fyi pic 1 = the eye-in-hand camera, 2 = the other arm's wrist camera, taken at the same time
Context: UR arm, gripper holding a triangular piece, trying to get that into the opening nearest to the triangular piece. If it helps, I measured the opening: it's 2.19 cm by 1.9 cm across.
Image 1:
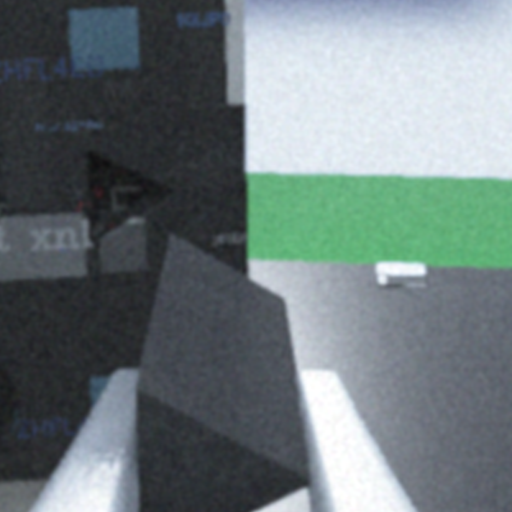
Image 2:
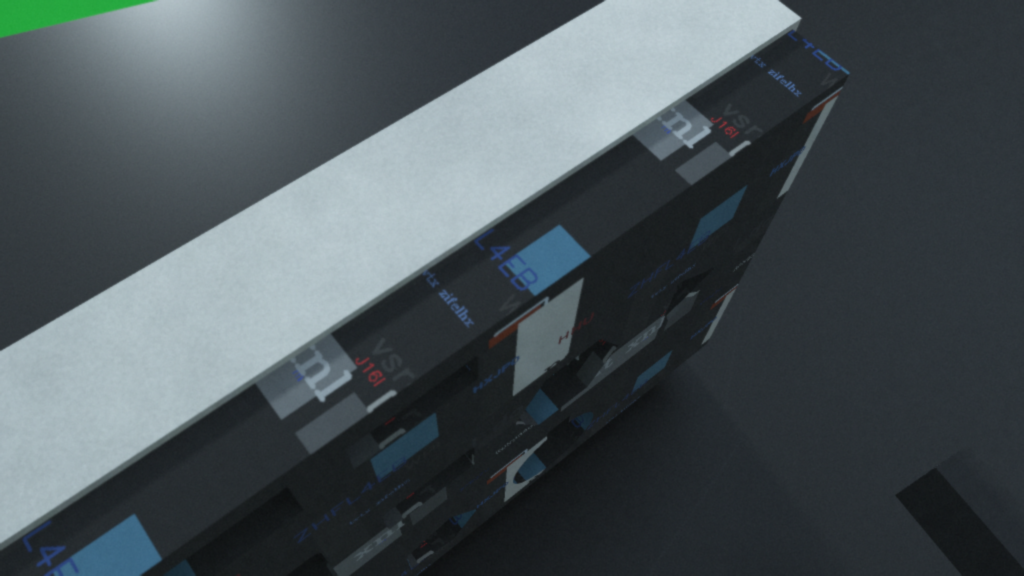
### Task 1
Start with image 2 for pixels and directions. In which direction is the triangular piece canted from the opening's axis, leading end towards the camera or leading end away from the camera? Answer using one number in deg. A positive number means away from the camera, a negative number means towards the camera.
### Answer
4
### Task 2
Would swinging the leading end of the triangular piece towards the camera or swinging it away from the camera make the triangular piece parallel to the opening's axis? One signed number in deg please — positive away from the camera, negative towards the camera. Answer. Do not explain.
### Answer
-4
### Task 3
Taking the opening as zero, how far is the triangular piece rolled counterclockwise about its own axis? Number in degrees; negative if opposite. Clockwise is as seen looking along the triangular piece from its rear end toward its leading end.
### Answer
-2
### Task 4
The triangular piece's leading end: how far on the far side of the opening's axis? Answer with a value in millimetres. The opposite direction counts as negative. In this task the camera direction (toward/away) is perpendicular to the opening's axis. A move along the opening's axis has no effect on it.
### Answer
8.1
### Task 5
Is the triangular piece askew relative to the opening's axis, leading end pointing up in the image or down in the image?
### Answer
up
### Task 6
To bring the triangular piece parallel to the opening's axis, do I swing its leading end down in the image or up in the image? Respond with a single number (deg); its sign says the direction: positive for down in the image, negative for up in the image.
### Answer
6
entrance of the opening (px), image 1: (117, 197)
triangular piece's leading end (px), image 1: (209, 297)
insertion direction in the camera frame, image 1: [-0.12, -0.27, 0.96]
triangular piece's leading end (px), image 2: (932, 469)
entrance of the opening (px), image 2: (688, 292)
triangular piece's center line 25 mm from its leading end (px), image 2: (1011, 560)
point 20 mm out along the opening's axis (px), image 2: (743, 345)
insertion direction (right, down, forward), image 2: [-0.63, -0.69, 0.36]
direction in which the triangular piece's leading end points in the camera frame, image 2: [-0.52, -0.75, 0.41]
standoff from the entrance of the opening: 71.3 mm
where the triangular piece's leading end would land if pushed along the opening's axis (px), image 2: (720, 269)
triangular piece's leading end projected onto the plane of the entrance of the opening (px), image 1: (173, 201)
